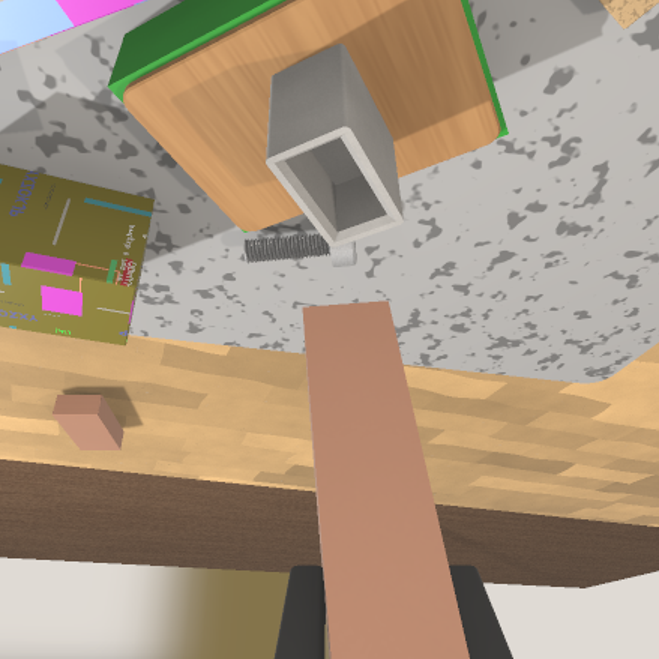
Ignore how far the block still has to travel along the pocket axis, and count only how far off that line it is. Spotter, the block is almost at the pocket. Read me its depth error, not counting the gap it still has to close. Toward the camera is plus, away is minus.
+16 mm
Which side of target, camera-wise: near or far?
Near.
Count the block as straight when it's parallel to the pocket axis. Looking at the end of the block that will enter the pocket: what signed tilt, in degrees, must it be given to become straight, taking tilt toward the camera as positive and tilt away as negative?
8.7°
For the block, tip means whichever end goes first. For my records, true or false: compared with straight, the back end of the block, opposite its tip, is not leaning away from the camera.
True
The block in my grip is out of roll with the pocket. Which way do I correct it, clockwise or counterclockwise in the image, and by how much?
Counterclockwise, by 26.4°.
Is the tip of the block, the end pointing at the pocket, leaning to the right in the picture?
No
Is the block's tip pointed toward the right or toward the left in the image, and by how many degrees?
Toward the left, 4.4°
